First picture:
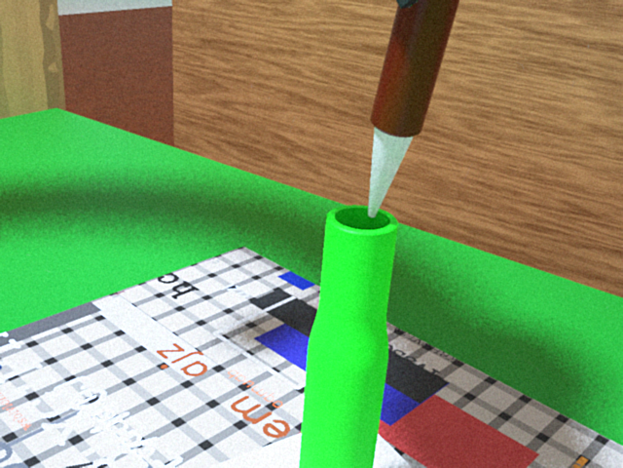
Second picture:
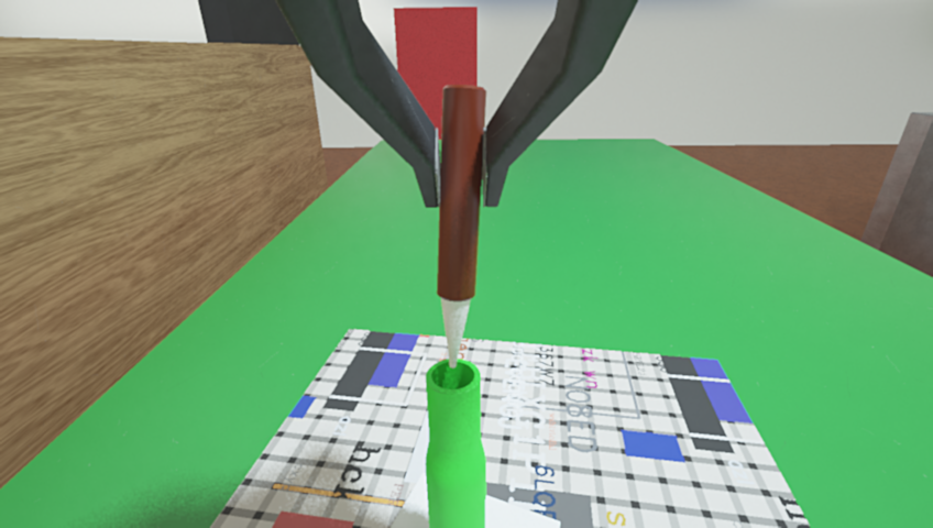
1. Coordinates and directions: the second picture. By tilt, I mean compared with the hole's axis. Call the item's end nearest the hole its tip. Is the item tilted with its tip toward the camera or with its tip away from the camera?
It's tilted 10° with its tip toward the camera.
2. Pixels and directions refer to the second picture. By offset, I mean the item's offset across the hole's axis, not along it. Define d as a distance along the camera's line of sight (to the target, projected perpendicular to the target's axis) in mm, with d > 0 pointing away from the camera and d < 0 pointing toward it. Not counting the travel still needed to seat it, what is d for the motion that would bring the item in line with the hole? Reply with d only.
-2.9
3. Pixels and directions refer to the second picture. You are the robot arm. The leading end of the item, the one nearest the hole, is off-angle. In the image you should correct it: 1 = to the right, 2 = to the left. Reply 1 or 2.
1
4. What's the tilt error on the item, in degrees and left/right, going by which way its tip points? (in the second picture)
4° left
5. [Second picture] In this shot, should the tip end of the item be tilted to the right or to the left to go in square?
It should be tilted to the right.
